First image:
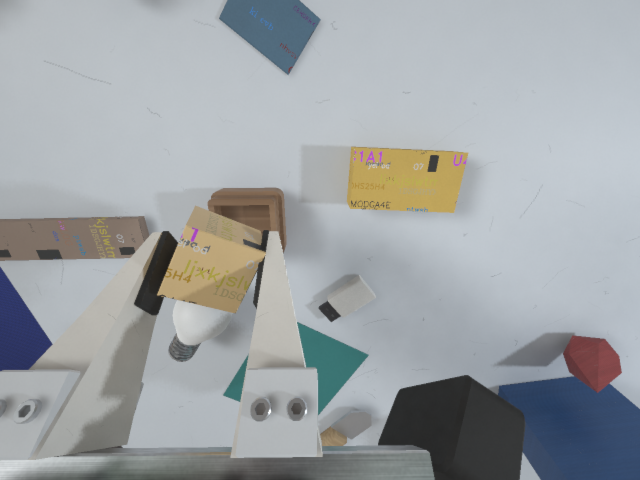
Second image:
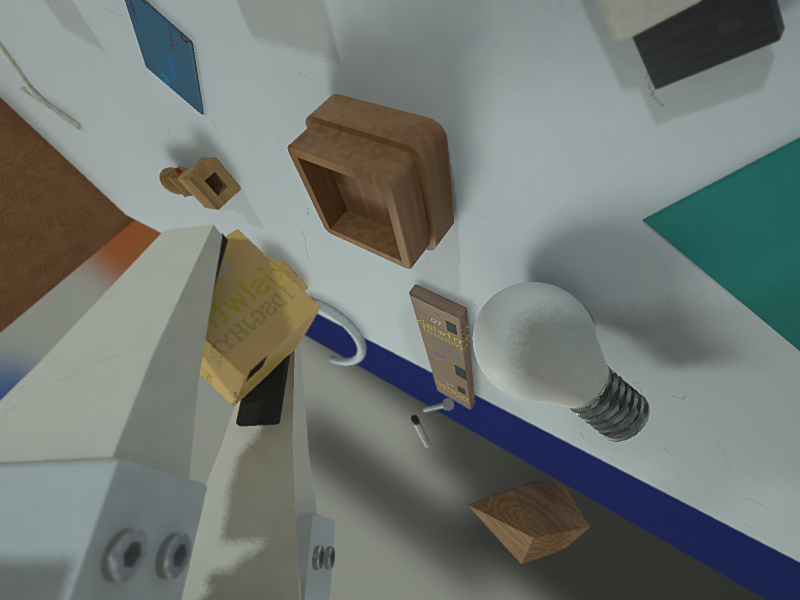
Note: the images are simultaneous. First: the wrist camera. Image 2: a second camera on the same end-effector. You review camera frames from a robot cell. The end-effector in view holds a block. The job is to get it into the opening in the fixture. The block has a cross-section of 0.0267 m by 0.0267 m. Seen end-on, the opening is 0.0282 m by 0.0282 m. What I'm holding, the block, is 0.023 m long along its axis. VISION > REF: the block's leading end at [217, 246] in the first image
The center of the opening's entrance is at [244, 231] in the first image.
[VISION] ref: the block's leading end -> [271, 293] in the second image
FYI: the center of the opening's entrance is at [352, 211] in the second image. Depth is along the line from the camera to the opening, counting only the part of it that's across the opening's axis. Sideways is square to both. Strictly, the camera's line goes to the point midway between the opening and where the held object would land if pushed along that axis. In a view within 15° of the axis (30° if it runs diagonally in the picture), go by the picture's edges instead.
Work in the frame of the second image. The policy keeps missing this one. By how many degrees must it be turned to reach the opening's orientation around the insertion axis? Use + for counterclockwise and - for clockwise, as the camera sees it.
29°

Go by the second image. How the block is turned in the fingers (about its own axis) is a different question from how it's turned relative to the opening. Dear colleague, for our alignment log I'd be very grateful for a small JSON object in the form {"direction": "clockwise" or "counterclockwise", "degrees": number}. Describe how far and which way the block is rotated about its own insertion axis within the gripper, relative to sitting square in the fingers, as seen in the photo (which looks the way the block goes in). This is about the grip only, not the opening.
{"direction": "clockwise", "degrees": 30}

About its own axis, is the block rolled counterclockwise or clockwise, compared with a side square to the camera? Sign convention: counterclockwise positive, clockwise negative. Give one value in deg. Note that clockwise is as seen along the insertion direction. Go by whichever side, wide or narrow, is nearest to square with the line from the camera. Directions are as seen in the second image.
+15

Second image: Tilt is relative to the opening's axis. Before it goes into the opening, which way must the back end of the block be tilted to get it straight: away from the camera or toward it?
The back end must be tilted 14° away from the camera.

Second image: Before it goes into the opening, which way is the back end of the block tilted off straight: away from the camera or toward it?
The back end is tilted 14° toward the camera.

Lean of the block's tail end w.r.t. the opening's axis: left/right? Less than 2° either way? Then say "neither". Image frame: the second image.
Left

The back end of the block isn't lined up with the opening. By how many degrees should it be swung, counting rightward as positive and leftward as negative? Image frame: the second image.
+9°

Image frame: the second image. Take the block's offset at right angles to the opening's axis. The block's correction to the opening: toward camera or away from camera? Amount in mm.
Toward camera, 5 mm.

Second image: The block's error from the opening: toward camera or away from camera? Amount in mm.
Away from camera, 5 mm.

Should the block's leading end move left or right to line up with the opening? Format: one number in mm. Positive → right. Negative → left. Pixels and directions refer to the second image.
+1

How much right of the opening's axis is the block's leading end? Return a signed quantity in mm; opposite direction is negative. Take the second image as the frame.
-1
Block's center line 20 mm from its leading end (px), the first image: [213, 270]
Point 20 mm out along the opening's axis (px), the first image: [232, 246]
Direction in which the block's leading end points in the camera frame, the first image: [-0.29, -0.39, 0.88]
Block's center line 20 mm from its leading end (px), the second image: [205, 343]
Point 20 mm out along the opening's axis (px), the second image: [305, 263]
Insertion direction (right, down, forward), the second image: [0.56, -0.74, 0.38]
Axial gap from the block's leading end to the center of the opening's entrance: 30 mm
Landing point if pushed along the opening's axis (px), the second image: [343, 214]
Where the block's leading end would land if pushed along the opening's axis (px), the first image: [238, 223]

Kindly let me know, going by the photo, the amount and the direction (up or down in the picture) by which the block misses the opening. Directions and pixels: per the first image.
Up, 4 mm

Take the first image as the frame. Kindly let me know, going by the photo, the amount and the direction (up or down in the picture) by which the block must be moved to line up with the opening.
Down, 4 mm
